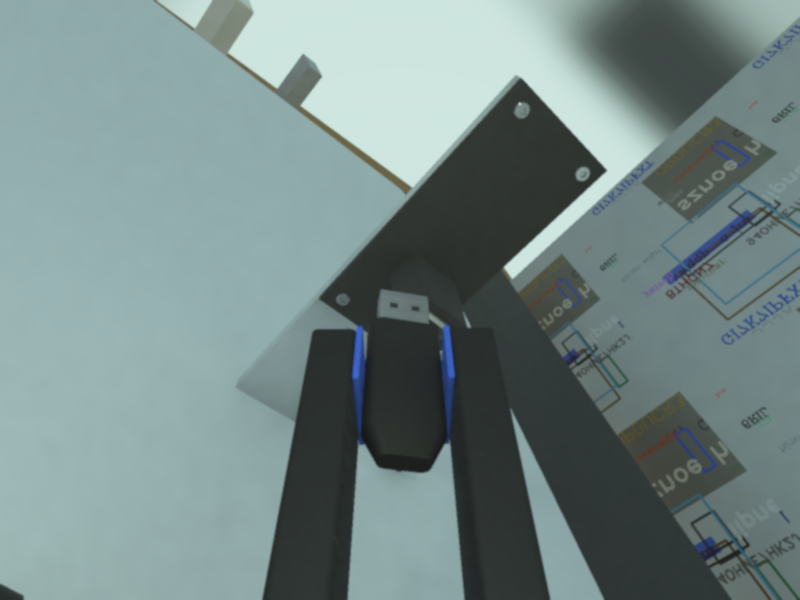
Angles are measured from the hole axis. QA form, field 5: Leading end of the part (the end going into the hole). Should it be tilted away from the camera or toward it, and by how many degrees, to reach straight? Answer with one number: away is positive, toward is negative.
8.9°

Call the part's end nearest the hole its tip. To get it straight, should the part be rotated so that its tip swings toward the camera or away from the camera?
Away from the camera

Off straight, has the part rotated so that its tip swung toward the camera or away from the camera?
Toward the camera

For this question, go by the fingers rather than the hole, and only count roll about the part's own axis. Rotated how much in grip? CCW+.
-12.3°

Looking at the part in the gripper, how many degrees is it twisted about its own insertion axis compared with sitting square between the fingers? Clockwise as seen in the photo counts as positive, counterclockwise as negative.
12.3°

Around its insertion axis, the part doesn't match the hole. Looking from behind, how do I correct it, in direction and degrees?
Clockwise by 30.3°

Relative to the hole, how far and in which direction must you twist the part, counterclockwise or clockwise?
Twist it 30.3° clockwise.

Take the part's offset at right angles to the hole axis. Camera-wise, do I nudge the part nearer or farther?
farther

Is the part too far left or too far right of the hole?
left

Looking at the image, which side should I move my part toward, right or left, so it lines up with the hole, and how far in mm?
Right, 7 mm

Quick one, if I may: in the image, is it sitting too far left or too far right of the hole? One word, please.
left

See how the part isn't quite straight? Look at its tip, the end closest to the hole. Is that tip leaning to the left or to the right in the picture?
Right

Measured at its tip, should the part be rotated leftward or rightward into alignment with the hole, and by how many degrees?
Leftward, 3.6°
